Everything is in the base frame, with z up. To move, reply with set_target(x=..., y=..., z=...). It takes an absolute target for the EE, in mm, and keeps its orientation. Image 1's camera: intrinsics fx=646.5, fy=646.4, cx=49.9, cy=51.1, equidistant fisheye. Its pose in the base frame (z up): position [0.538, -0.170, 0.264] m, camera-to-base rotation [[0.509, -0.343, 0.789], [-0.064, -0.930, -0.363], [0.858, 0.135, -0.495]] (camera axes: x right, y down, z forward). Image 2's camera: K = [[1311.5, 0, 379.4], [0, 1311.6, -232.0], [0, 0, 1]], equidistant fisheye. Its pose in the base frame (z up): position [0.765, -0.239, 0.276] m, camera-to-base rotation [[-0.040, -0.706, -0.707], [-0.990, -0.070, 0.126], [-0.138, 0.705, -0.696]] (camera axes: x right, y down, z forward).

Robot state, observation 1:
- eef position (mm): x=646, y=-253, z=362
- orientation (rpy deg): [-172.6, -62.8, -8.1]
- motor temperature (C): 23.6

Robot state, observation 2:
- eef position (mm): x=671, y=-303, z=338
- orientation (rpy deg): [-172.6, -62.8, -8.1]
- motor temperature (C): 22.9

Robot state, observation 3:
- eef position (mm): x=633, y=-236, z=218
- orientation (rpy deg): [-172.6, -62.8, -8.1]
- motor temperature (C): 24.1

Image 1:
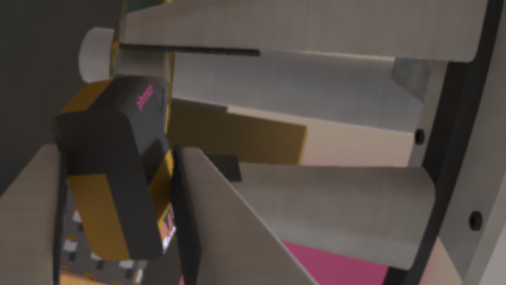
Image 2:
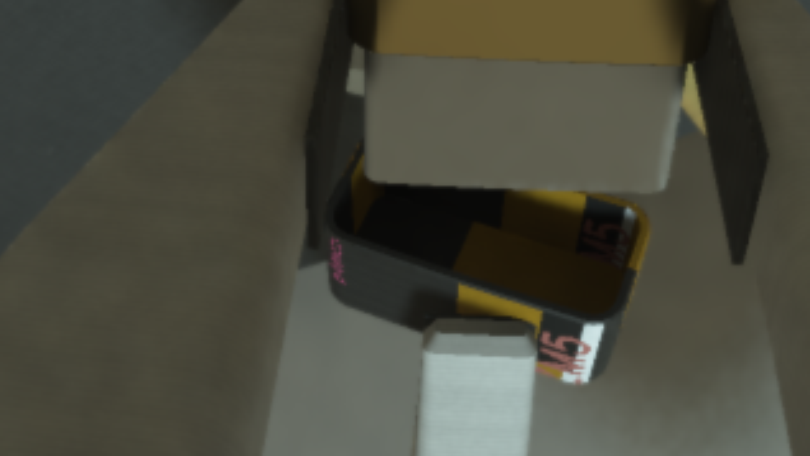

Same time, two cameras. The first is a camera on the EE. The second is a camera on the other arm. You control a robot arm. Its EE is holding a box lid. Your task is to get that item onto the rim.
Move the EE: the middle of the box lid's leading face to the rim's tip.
set_target(x=643, y=-238, z=214)
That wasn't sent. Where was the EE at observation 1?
x=646, y=-253, z=362
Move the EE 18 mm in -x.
set_target(x=615, y=-236, z=218)
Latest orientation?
[-172.6, -62.8, -8.1]
